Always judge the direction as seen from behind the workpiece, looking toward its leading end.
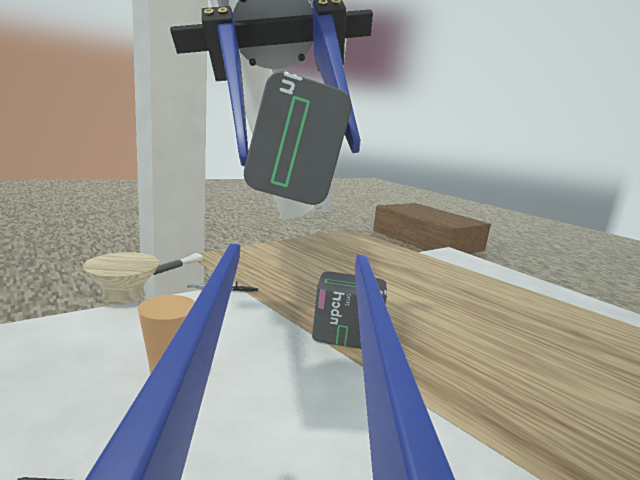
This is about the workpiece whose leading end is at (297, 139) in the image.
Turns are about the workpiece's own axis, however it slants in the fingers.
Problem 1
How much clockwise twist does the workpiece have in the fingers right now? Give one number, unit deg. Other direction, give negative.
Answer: -23

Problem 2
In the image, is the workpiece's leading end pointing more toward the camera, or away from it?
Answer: Toward

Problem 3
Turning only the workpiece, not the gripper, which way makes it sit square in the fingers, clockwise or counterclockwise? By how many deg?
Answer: 23° clockwise
